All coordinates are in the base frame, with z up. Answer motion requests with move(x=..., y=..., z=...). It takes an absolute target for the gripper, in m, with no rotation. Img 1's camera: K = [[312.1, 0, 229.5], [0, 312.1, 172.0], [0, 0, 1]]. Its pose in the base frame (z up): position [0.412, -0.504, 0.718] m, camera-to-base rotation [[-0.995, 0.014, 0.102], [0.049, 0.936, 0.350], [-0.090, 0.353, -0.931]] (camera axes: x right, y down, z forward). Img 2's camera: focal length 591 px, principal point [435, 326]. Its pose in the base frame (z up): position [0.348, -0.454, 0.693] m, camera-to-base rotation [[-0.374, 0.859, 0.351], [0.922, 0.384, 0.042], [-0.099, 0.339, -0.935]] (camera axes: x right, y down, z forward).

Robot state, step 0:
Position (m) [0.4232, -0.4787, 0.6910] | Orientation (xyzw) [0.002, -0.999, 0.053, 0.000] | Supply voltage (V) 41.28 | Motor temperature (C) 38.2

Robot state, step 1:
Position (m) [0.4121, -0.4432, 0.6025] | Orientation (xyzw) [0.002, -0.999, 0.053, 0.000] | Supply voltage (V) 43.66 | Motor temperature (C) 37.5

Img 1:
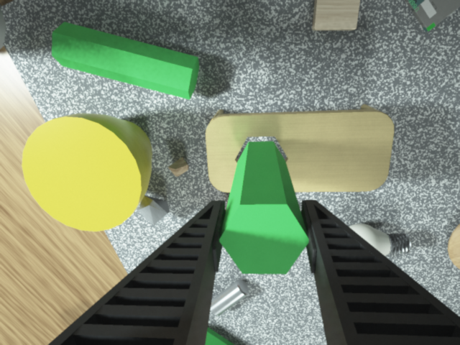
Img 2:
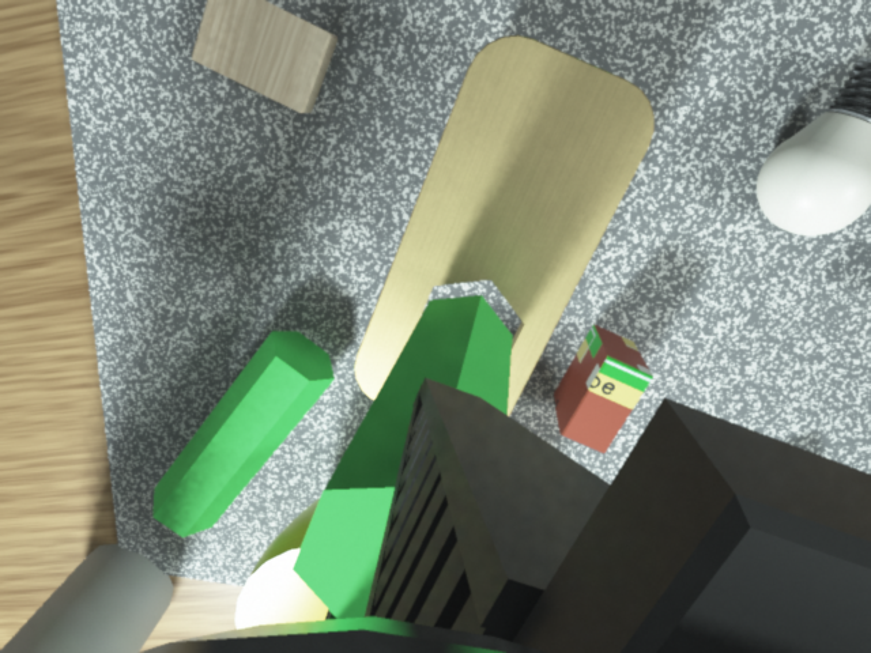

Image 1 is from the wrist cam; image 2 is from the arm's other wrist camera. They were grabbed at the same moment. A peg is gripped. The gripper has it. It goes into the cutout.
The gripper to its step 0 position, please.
move(x=0.4232, y=-0.4787, z=0.6910)
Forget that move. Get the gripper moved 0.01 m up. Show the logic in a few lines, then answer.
Now at [0.4121, -0.4432, 0.6025]
Move by [0.0000, 0.0000, 0.0100]
x: 0.4121 + 0.0000 = 0.4121
y: -0.4432 + 0.0000 = -0.4432
z: 0.6025 + 0.0100 = 0.6125
Answer: move(x=0.4121, y=-0.4432, z=0.6125)
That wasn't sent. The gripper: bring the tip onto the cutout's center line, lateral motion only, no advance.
move(x=0.4121, y=-0.4415, z=0.6025)
